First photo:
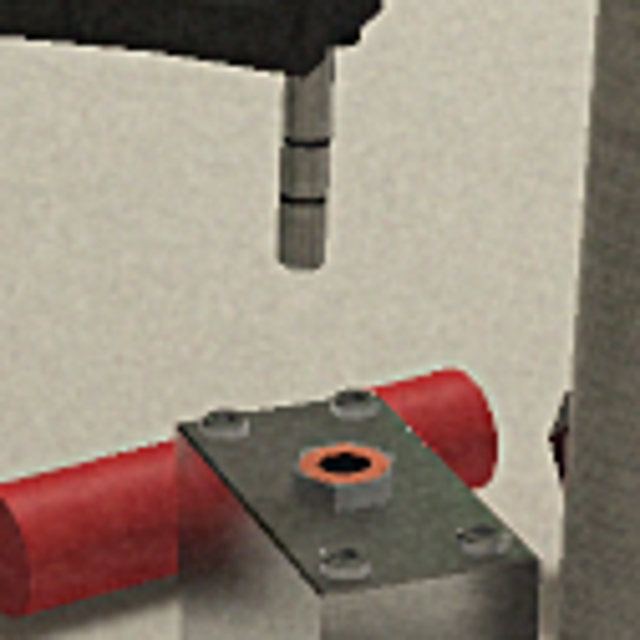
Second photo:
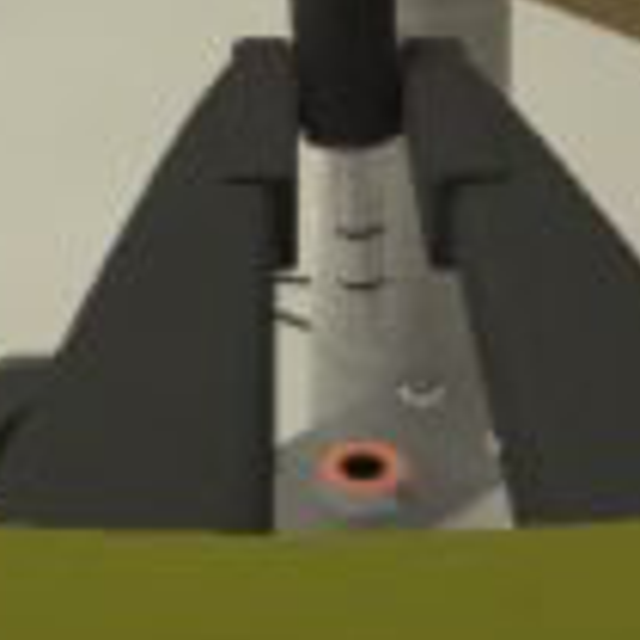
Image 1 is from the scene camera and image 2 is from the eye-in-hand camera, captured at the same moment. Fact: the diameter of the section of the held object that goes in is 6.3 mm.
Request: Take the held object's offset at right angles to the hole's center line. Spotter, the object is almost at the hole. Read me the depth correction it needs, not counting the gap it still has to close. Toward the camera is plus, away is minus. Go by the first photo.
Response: +2.4 mm
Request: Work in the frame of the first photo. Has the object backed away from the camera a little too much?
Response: Yes
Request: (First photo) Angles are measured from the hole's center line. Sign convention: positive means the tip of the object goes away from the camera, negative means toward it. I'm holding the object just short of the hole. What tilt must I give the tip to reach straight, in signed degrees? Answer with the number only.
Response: 4
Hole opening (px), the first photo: x=344, y=463
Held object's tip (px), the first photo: x=300, y=267
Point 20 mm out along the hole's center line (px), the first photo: x=343, y=321
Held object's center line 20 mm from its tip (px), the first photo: x=307, y=114
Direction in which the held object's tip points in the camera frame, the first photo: [-0.05, 0.91, 0.42]
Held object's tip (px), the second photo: x=367, y=337
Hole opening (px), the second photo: x=363, y=466
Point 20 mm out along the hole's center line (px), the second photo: x=366, y=353
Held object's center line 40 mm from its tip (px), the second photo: x=346, y=53
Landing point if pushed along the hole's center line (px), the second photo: x=363, y=493
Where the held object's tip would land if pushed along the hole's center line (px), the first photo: x=302, y=456
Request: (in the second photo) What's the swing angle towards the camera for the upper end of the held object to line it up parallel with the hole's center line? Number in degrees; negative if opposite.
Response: 1
